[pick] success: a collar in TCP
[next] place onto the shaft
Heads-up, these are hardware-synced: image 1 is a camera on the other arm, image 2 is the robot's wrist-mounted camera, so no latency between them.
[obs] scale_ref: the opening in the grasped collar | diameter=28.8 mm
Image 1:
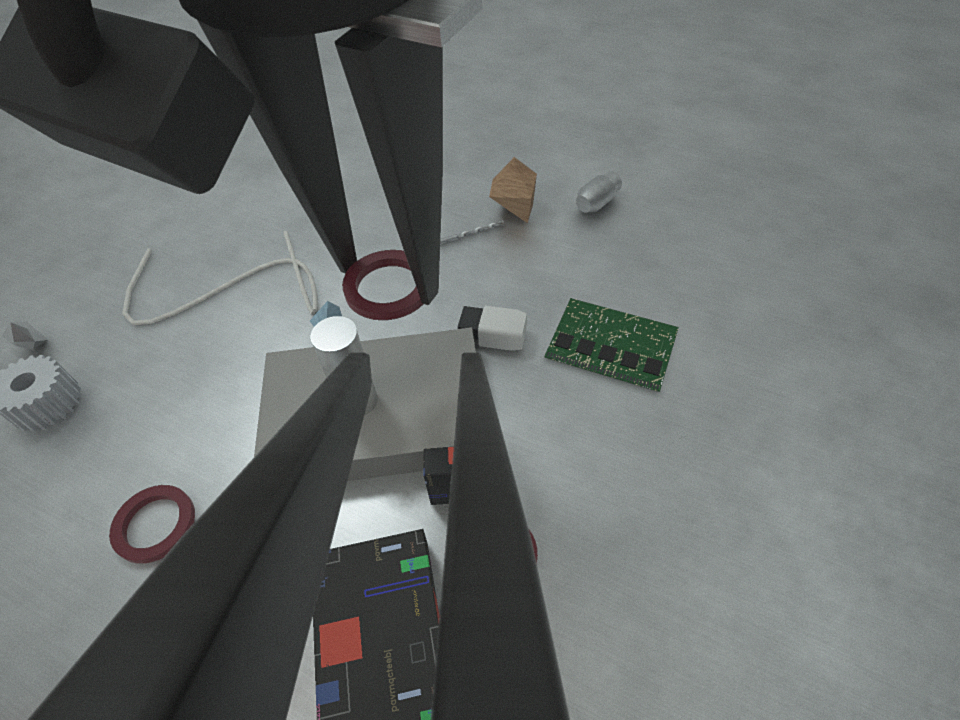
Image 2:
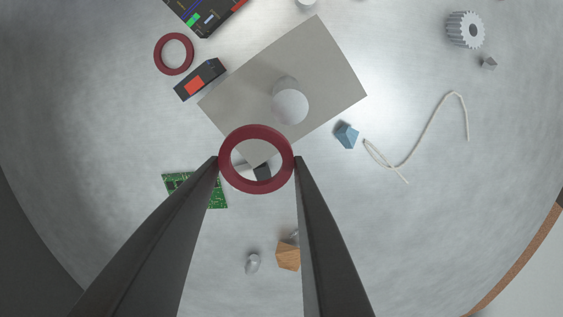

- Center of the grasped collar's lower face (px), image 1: [388, 287]
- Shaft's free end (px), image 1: [333, 333]
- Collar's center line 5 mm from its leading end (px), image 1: [386, 280]
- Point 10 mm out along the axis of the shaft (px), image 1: [328, 319]
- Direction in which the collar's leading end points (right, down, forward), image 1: [0.04, 0.61, 0.79]
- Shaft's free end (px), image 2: [289, 107]
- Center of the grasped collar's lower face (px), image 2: [256, 159]
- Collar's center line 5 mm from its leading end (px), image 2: [255, 163]
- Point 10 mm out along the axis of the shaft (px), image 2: [290, 112]
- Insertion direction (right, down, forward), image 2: [0.00, -0.48, 0.88]
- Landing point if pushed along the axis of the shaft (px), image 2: [258, 146]
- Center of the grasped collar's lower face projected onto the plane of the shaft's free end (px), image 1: [394, 312]
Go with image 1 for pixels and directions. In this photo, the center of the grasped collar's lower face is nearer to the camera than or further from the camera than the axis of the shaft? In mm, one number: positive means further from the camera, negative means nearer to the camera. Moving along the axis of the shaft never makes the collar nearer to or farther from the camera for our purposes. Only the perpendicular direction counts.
3
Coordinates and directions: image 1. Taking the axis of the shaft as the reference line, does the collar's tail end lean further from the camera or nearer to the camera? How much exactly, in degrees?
0 degrees
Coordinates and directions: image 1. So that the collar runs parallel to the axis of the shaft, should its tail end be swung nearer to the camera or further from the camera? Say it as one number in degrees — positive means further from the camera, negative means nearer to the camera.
0
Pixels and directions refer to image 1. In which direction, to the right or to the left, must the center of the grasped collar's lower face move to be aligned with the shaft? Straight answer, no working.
Left
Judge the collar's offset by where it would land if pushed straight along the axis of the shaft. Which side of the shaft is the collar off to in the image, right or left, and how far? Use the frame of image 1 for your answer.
Right, 31 mm
